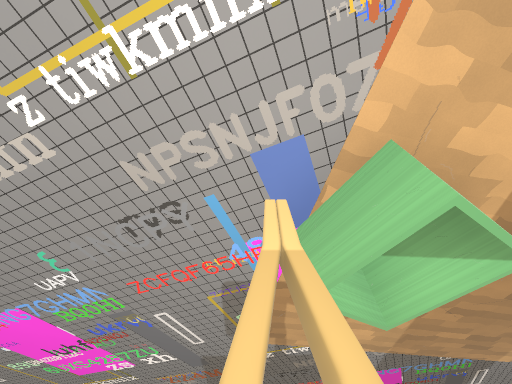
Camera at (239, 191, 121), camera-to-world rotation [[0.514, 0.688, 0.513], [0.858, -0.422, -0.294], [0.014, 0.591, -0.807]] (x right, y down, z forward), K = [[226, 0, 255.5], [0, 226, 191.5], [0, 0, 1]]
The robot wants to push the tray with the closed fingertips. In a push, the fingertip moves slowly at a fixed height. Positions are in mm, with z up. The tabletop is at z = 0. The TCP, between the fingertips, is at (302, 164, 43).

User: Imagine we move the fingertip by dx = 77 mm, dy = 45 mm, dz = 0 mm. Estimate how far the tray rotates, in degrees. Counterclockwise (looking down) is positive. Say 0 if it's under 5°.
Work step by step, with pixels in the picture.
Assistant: The push goes from (274, 211) to (408, 266).
In the picture, it goes mostly right.
The center of mass is at (384, 238). Projected to the push's height, it's at (403, 267).
The push's line passes through the center of mass.
Pushing right, through the center of mass, slides it with almost no turn.
Answer: 0

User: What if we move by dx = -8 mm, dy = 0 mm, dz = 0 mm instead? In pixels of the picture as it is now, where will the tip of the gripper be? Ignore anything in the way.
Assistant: (266, 199)

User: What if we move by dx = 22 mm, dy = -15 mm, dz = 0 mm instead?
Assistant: (269, 249)

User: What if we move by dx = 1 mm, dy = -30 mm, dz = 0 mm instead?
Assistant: (222, 236)

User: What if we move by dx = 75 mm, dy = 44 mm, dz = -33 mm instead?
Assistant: (378, 224)

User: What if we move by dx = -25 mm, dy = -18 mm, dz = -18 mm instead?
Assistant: (215, 168)
